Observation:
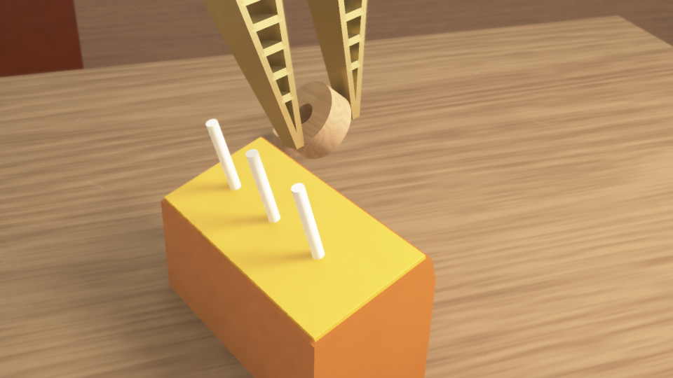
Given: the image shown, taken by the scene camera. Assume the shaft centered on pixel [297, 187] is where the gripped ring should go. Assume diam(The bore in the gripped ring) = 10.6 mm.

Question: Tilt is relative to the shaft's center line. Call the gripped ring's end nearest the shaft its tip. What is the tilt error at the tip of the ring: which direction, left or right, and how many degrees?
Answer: Right, 31.5°
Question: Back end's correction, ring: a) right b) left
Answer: a
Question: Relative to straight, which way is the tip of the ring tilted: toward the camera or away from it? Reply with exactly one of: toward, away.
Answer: away
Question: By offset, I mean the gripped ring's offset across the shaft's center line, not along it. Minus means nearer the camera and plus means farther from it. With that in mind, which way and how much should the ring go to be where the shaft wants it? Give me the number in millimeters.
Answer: -18.0 mm
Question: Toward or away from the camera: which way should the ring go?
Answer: Toward the camera
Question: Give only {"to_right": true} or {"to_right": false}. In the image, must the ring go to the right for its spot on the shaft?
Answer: {"to_right": false}
